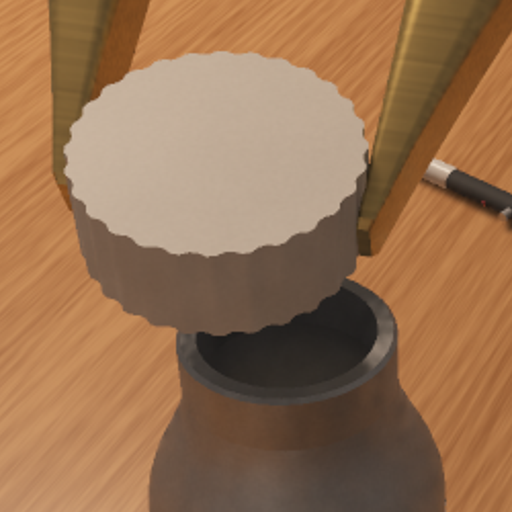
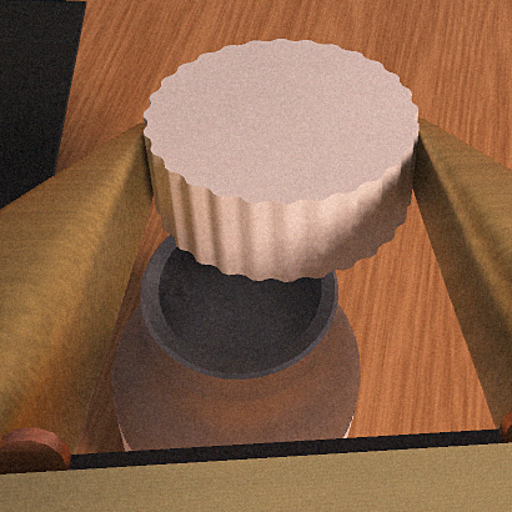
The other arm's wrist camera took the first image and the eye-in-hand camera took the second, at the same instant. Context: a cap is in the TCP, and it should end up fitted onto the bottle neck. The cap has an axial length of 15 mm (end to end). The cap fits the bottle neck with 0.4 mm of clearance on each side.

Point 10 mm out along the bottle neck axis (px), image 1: (283,277)
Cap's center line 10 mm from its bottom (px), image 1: (219,176)
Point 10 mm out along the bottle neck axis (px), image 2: (242,254)
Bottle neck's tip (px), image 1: (286,330)
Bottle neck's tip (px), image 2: (241,285)
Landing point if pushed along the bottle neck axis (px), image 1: (235,347)
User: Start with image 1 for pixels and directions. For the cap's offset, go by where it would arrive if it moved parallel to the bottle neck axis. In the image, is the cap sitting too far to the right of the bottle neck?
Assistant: No
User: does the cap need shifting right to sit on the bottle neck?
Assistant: yes
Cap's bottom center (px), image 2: (285,186)
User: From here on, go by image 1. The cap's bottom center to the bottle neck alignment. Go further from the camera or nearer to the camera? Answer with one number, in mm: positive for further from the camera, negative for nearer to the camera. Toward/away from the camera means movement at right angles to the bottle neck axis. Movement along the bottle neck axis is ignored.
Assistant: 3.4
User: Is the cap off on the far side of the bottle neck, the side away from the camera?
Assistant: No
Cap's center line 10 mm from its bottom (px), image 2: (284,138)
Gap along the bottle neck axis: 21.7 mm
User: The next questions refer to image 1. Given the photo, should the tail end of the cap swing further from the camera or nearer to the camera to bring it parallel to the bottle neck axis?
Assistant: Further
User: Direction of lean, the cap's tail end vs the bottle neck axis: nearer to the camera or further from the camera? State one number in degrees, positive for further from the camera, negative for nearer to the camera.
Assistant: -11.6
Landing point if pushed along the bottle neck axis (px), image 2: (278,258)
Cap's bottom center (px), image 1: (224,228)
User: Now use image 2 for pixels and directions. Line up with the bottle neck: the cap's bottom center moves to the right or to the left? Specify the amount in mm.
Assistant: 6.4 mm left
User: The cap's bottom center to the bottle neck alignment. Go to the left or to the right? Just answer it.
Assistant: Left
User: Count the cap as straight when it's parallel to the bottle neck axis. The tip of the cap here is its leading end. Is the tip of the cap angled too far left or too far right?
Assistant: Too far right
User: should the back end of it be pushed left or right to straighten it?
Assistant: right
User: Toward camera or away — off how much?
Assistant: 5.9 mm away from the camera.
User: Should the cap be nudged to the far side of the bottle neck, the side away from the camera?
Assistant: No
